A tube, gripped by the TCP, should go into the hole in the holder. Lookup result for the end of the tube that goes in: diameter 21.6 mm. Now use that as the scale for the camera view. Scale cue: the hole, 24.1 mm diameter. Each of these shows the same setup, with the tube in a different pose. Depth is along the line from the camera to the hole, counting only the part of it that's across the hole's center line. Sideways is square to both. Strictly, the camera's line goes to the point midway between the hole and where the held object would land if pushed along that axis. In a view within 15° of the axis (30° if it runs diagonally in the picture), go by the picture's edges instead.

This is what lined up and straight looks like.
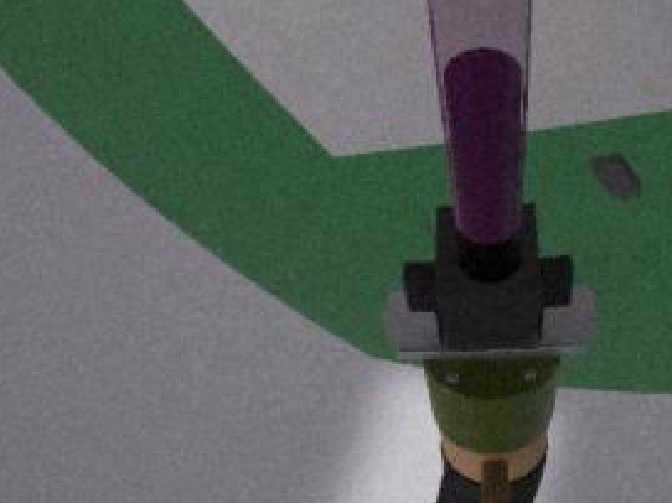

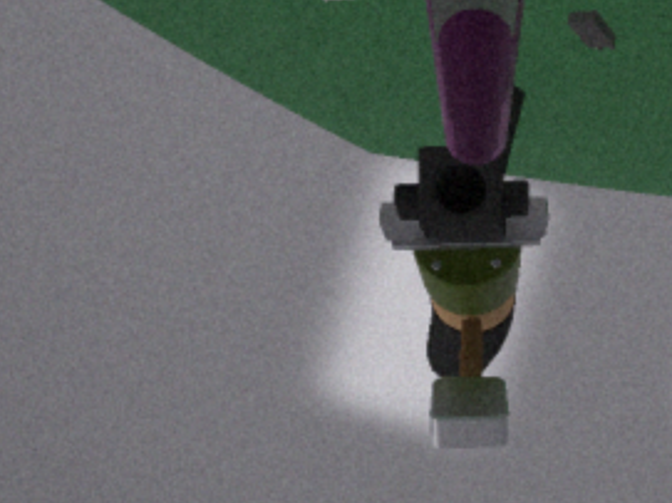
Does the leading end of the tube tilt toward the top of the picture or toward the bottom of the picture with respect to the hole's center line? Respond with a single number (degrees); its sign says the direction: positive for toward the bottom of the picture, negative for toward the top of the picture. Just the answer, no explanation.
6
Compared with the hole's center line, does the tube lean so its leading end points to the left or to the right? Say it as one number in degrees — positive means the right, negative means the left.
-1
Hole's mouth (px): [460, 188]

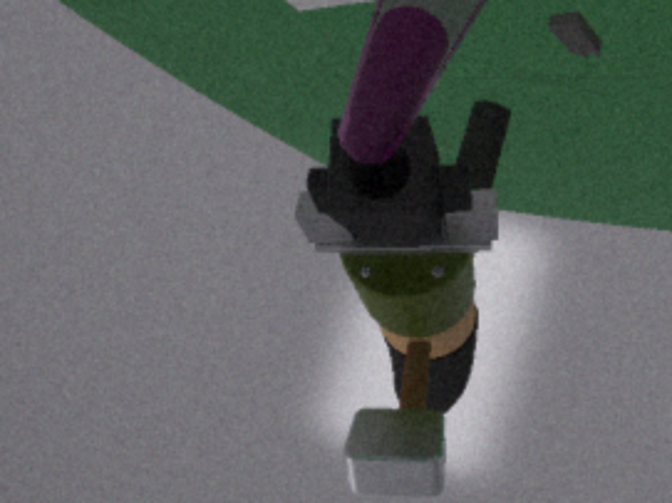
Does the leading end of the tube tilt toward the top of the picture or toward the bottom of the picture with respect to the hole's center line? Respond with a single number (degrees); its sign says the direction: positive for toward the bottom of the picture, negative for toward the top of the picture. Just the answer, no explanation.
2
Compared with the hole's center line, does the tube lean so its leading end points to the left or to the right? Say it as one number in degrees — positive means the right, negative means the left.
-21
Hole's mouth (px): [378, 167]

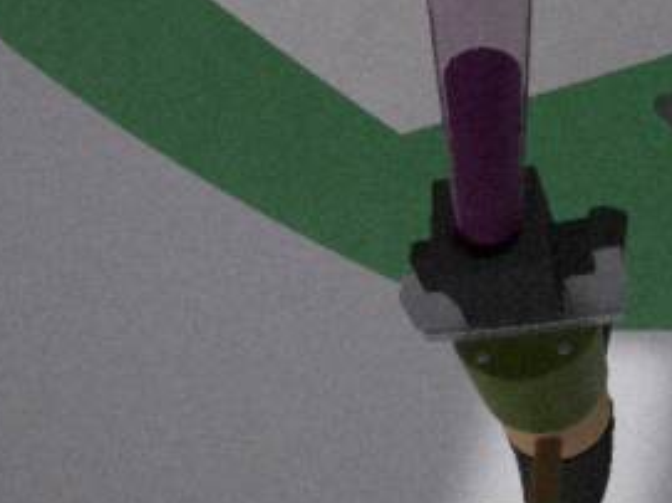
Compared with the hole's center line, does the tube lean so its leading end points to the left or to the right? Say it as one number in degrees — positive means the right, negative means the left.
-13
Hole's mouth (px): [486, 224]

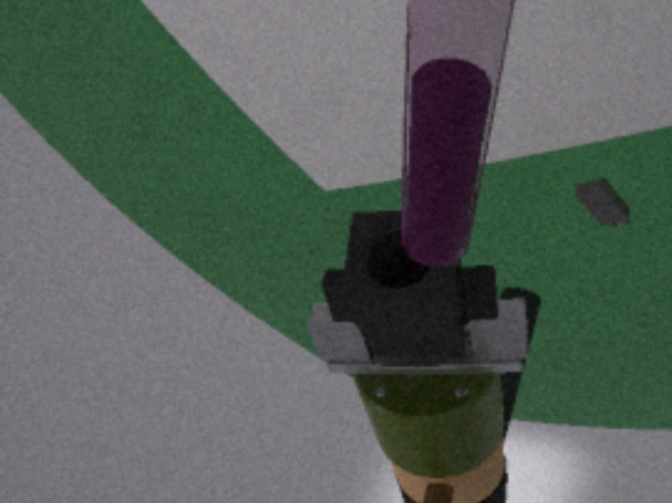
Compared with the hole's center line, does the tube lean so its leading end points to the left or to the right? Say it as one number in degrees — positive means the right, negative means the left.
-10
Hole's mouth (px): [398, 255]

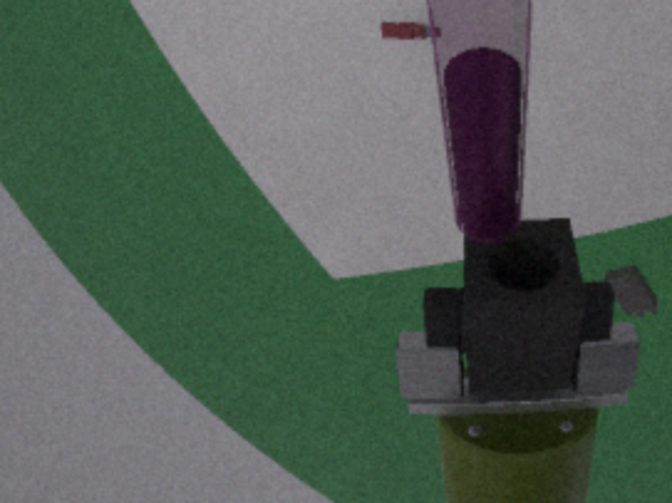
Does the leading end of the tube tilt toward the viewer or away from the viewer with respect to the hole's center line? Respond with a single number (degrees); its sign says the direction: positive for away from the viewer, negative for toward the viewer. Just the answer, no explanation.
18
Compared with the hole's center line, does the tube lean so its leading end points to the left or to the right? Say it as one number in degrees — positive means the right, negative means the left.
0
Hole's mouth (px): [523, 259]

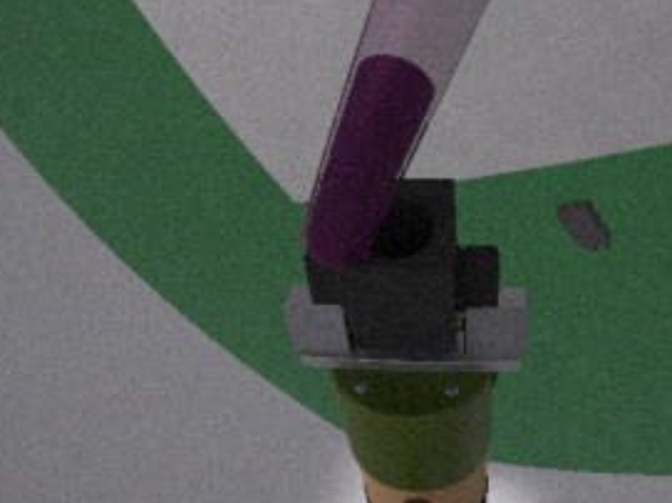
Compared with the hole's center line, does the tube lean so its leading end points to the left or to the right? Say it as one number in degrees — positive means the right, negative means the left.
-21
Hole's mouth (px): [396, 224]

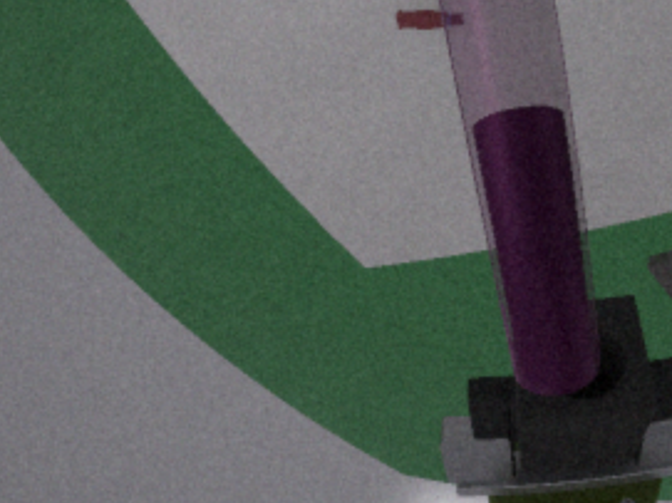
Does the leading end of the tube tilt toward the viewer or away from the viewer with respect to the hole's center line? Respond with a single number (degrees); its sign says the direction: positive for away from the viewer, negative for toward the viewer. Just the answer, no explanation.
-20
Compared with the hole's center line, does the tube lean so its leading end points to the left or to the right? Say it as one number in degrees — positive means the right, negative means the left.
9
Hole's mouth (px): [584, 358]
